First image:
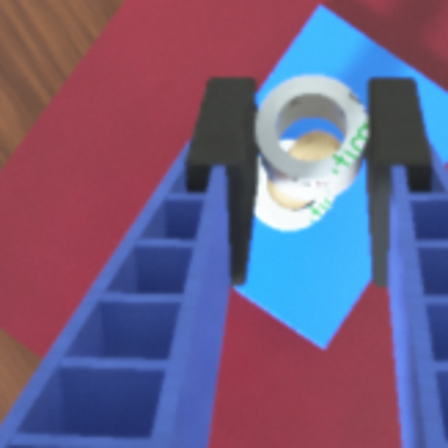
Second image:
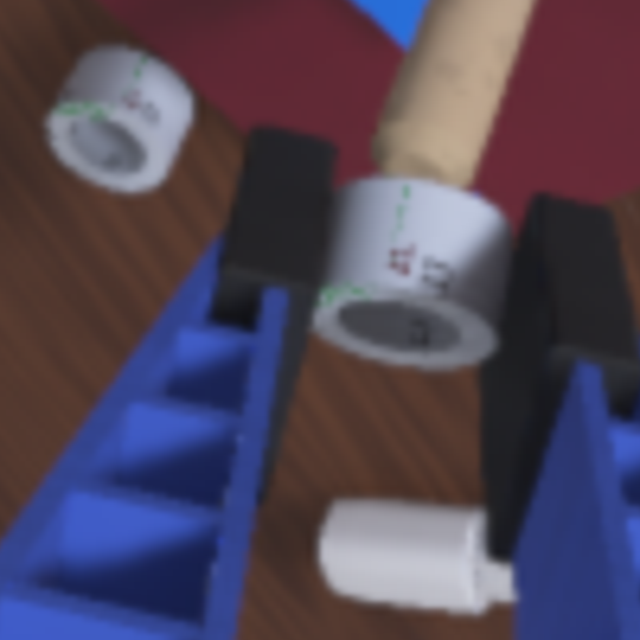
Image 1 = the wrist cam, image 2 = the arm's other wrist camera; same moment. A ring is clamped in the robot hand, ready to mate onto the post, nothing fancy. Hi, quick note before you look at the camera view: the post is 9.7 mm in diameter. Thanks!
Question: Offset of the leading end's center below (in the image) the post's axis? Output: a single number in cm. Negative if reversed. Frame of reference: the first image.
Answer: -0.08

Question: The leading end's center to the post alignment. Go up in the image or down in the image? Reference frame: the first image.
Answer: Down

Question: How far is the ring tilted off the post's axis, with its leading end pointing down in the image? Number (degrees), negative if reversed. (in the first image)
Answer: 12

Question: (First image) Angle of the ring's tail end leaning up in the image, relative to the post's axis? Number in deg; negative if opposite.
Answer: 12

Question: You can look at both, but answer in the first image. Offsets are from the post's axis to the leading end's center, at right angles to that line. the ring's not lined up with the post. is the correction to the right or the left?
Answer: to the right

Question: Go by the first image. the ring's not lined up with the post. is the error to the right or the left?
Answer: to the left

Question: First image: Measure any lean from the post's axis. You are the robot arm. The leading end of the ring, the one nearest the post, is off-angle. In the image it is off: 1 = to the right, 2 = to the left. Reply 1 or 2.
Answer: 1

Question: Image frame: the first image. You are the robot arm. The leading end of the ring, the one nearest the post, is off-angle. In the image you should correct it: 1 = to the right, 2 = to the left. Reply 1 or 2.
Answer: 2
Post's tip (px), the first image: (319, 158)
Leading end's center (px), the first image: (312, 149)
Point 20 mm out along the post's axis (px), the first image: (336, 140)
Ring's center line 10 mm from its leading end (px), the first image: (311, 127)
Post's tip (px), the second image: (416, 175)
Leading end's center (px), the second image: (419, 221)
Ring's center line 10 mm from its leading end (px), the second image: (398, 324)
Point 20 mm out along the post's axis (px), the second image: (351, 349)
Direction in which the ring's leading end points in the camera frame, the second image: [0.17, -0.87, 0.46]
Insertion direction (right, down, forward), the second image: [0.26, -0.72, 0.64]
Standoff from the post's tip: 0.42 cm
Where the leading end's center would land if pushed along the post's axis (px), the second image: (431, 187)
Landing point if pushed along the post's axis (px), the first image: (309, 153)

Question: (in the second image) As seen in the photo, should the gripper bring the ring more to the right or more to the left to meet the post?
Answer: It should bring it more to the left.

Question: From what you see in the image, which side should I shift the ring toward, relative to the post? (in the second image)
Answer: The left
